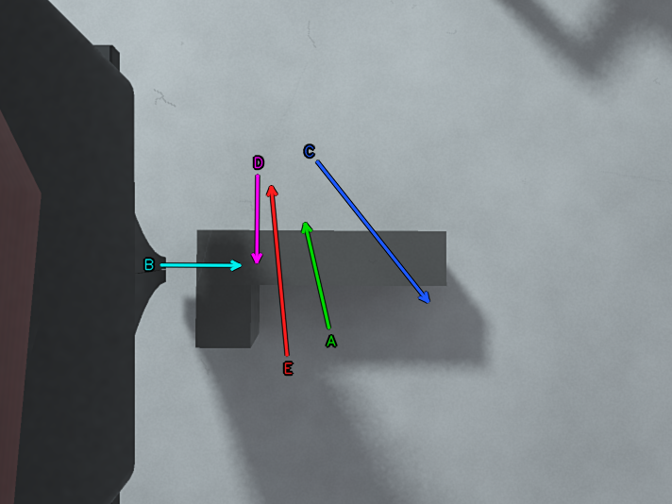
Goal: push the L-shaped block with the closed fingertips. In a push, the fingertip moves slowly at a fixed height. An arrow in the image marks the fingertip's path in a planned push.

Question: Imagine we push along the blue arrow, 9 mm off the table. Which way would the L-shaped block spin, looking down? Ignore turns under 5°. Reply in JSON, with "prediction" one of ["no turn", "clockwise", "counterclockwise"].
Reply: {"prediction": "clockwise"}
